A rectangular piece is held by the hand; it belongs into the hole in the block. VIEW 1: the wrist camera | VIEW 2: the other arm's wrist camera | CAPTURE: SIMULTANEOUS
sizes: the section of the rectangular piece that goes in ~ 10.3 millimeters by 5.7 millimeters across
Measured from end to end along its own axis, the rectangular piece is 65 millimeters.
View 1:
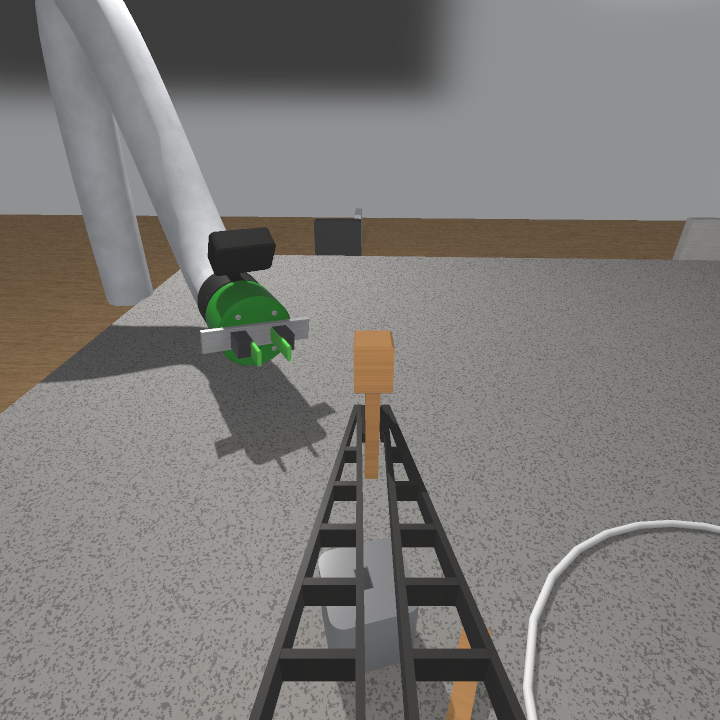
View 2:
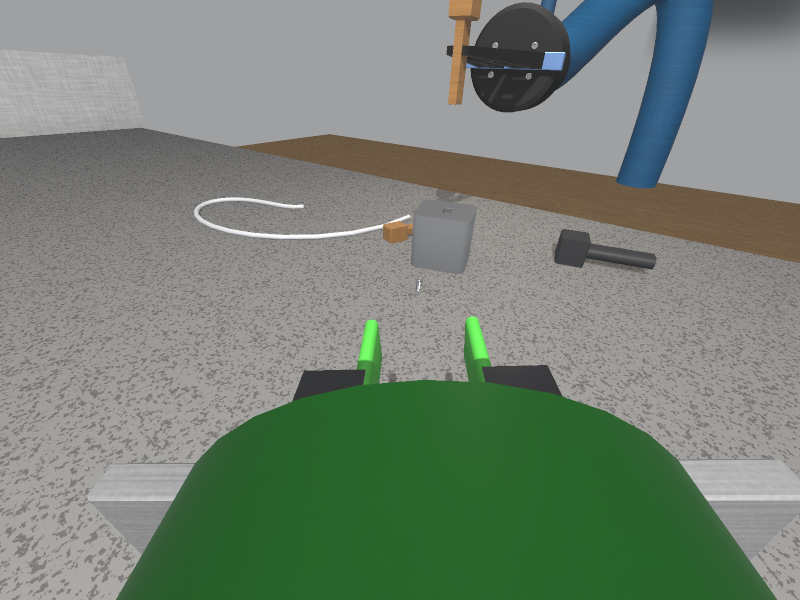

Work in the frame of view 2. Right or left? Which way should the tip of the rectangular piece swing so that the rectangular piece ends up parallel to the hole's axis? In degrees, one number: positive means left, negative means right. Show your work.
Tip at [454, 104]
50 mm back along its center line: [465, 8]
If it were straight, that would be at [465, 8]
The difference has a component of 0.0 px left
At about 1.68 px/mm, that's 0.0 / 1.68 = 0.0 mm
Its rear end leans asin(0.0 / 50) = 0° that way
=> 0

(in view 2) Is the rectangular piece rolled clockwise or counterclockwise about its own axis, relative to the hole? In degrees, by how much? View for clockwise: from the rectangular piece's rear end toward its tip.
clockwise, 14°

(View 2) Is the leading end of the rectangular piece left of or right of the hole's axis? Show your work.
Tip at [454, 104], hole at [447, 210]
Gap along the axis ≈ 73.2 mm
Pushed straight in, it lands at [443, 210]
Its miss has a component of 4.0 px left
Scale that way ≈ 1.27 px/mm
Offset = 4.0 / 1.27 = 3.1 mm
=> left
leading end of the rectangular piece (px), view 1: [371, 470]
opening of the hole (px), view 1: [363, 578]
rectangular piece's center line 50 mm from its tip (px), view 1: [372, 373]
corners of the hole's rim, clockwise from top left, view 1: [354, 569], [367, 566], [373, 587], [359, 590]
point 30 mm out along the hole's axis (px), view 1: [363, 539]
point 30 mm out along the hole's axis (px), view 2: [452, 170]
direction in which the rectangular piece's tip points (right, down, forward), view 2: [-0.03, 0.84, 0.54]
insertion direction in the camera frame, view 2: [-0.03, 0.84, 0.54]
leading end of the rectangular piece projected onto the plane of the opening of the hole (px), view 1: [368, 575]

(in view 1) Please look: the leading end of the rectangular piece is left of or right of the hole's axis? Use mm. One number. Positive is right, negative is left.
2.8

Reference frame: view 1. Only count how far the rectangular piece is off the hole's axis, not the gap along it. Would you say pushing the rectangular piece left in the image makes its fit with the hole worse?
No
